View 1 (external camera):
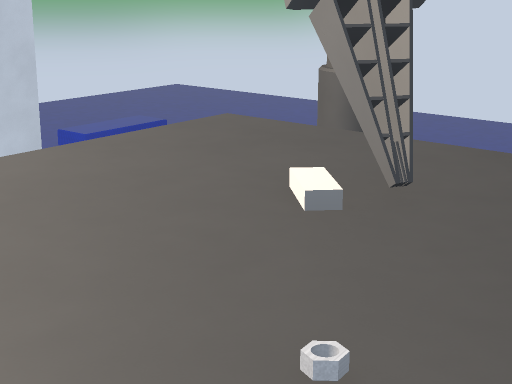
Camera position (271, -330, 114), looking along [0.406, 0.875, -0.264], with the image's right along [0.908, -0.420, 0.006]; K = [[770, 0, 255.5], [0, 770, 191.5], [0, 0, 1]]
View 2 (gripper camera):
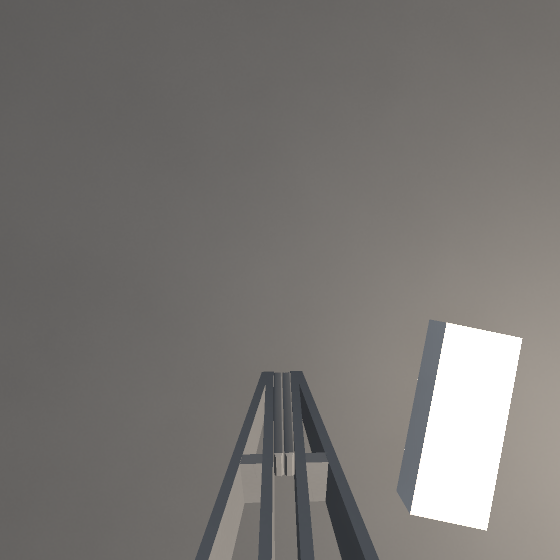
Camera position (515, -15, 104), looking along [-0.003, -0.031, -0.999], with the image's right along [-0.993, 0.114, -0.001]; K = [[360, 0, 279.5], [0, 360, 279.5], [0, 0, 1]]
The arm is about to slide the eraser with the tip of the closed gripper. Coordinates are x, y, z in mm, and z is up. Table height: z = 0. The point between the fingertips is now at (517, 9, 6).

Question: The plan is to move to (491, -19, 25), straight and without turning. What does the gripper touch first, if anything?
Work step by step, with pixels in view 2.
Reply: Path of the gripper's tip: (282, 381) to (385, 261)
Height above the table: 6 mm to 25 mm
Nothing is in the way.
Answer: Nothing
